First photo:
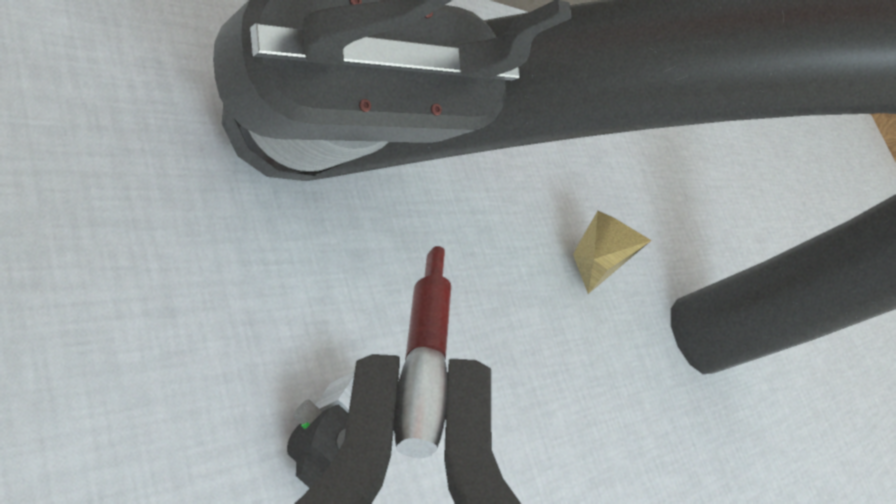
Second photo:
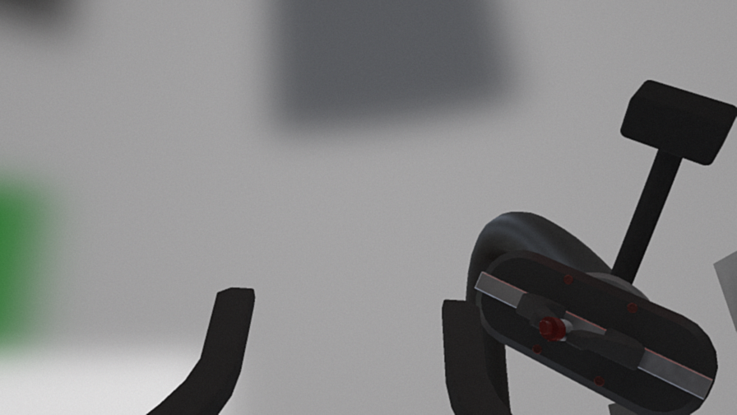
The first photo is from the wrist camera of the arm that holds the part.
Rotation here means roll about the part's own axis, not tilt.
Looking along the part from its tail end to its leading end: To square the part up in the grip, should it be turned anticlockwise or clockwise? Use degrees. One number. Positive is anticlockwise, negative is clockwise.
26
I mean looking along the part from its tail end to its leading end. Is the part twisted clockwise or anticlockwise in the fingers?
clockwise
